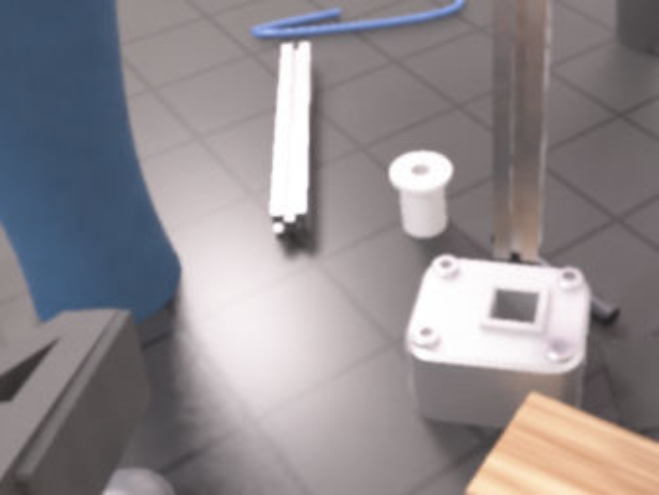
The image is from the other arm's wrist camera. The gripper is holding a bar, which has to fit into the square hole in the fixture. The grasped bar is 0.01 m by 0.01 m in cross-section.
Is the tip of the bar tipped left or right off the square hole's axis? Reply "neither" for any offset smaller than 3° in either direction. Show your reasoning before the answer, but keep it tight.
Tip at x=517, y=245
50 mm back along its center line: x=522, y=48
If it were straight, that would be at x=519, y=53
The difference has a component of 2.9 px right
At about 5.12 px/mm, that's 2.9 / 5.12 = 0.6 mm
Its tail end leans asin(0.6 / 50) = 1° that way, so its tip points left
Final answer: neither
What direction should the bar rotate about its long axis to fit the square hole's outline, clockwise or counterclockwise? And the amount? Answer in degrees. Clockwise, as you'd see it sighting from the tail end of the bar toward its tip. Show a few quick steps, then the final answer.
Across its tip, its midline runs from x=496, y=243 to x=539, y=248
Matched to the square hole, that would run from x=496, y=243 to x=539, y=248
So it's rolled about 0°
Final answer: 0°
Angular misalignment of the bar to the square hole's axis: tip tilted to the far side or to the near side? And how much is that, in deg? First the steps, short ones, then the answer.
If it were straight, the bar would be seen about 49° from end-on
It's seen about 51° from end-on
Its tail end leans 51 - 49 = 2° to the far side, so its tip points to the near side
Final answer: Near side, 2°
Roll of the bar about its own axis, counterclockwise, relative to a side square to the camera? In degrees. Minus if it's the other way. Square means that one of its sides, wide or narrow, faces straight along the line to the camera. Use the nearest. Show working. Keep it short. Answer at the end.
Across its tip, its midline runs from x=496, y=243 to x=539, y=248
Square to the camera, that would run from x=496, y=245 to x=539, y=246
So it's rolled about 7° clockwise
Final answer: -7
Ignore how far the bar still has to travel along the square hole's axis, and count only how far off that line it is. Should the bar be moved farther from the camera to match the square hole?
No
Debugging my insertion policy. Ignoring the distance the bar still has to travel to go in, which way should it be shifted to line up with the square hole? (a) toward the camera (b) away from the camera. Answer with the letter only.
a
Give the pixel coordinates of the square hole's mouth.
x=515, y=303
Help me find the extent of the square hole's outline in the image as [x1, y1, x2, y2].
[489, 285, 540, 321]
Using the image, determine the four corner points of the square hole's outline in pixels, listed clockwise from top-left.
x=496, y=285, x=540, y=289, x=534, y=321, x=489, y=316
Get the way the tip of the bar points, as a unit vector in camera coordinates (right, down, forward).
[0.00, 0.76, 0.65]
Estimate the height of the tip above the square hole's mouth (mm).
13.7 mm
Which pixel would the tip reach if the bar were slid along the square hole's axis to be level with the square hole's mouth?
x=517, y=288
